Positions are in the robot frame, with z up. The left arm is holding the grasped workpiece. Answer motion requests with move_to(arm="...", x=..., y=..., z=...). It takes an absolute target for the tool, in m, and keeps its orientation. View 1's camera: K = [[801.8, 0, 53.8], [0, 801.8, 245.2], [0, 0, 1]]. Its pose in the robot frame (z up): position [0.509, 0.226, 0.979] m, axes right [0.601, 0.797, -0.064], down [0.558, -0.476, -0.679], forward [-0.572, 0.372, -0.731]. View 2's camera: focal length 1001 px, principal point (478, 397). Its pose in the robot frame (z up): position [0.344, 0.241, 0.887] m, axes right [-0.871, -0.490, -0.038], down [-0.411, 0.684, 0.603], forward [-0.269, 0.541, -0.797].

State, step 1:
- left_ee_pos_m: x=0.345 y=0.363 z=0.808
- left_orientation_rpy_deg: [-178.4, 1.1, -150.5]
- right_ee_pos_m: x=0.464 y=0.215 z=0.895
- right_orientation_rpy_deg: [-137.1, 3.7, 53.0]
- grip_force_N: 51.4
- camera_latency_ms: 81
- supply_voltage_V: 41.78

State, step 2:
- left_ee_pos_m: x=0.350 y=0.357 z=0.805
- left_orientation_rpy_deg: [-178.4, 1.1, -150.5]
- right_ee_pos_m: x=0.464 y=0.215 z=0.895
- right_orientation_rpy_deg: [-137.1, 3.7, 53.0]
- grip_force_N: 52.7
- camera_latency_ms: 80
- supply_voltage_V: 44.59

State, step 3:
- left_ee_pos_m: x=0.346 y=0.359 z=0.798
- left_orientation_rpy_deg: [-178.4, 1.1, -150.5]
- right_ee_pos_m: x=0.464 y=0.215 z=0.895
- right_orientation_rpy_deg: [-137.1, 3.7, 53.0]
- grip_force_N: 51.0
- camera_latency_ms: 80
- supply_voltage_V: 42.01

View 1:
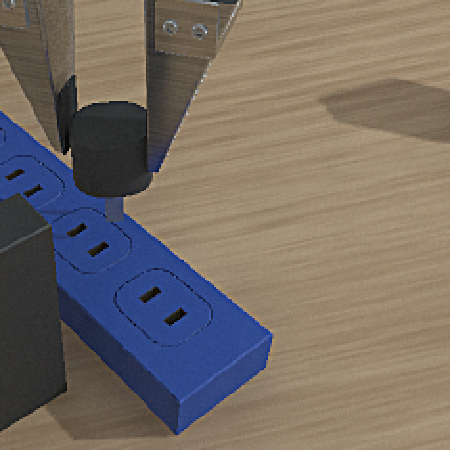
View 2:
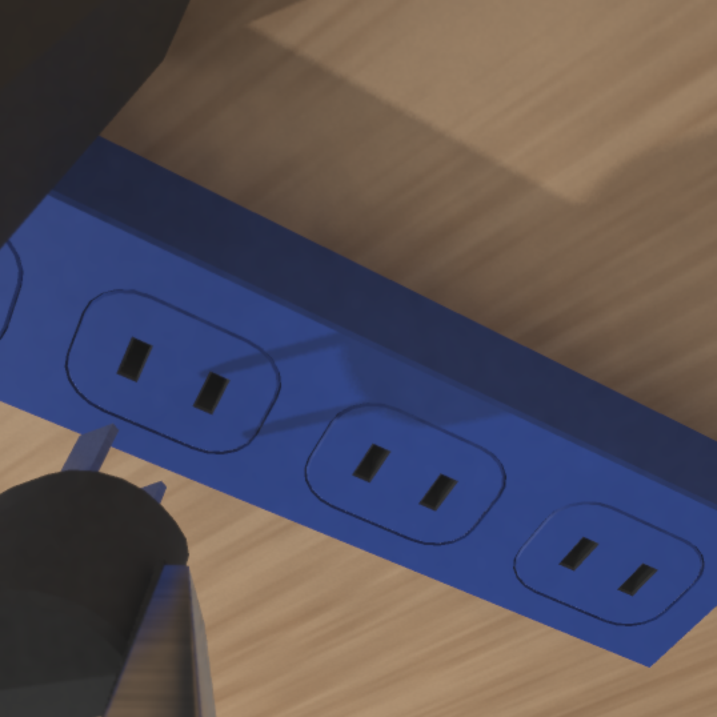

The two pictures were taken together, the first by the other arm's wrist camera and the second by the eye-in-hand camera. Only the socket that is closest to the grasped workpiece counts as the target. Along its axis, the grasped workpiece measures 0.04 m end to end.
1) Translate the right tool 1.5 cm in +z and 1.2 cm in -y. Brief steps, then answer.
Now at x=0.464 y=0.215 z=0.895
Move by x=0.000 y=-0.012 z=0.015
x: 0.464 + 0.000 = 0.464
y: 0.215 - 0.012 = 0.203
z: 0.895 + 0.015 = 0.910
Answer: move_to(arm="right", x=0.464, y=0.203, z=0.910)
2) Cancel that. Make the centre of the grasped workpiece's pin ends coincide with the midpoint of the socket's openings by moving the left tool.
move_to(arm="left", x=0.345, y=0.347, z=0.789)
